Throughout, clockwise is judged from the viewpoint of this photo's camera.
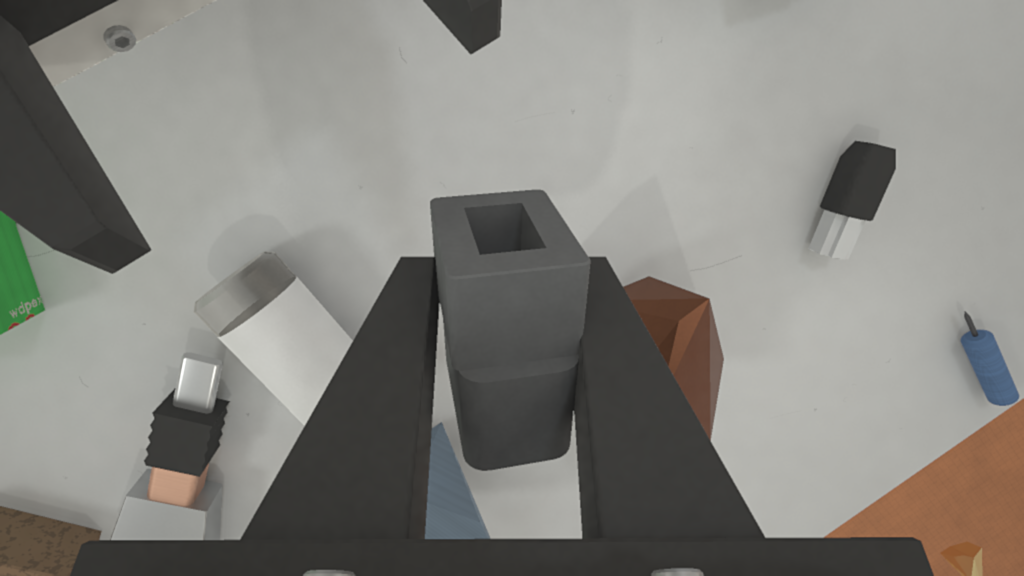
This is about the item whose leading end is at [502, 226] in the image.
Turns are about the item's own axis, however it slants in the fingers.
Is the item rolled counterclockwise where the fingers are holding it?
yes
